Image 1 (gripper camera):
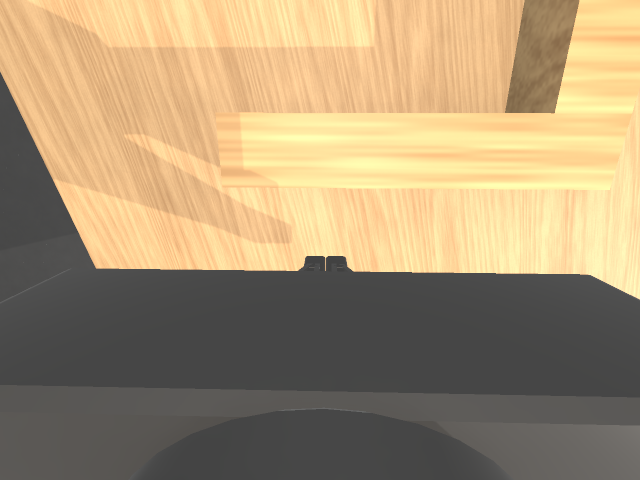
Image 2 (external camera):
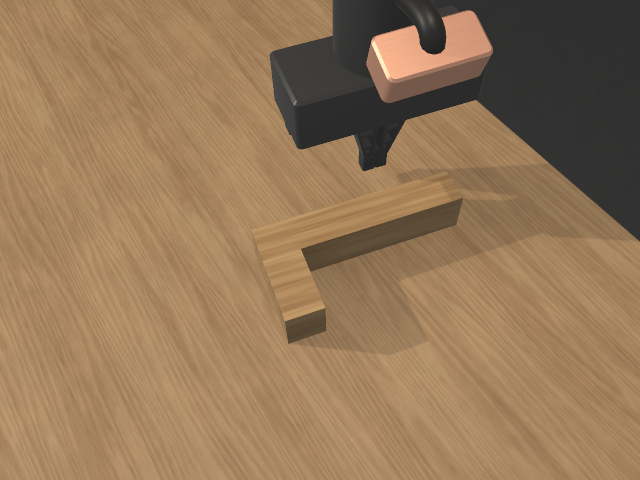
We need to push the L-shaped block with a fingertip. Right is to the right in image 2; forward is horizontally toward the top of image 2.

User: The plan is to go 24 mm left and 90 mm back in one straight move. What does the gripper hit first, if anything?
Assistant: The L-shaped block
